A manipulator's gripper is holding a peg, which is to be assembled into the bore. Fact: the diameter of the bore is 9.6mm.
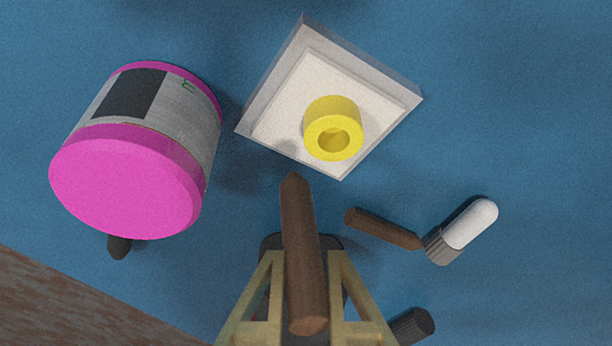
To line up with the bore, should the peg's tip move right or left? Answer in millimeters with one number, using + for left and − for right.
-12
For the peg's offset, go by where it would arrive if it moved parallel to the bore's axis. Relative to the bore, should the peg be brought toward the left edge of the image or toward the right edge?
It should be brought toward the right edge.
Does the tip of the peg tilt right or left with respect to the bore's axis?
left
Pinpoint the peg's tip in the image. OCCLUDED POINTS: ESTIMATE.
(293, 175)
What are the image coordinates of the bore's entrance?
(333, 140)
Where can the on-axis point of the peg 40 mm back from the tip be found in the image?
(309, 316)
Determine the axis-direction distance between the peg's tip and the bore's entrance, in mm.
14 mm
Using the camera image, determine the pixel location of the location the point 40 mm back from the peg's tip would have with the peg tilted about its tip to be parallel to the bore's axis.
(288, 317)
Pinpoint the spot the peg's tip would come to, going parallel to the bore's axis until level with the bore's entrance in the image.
(294, 142)
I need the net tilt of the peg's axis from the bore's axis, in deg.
6 deg
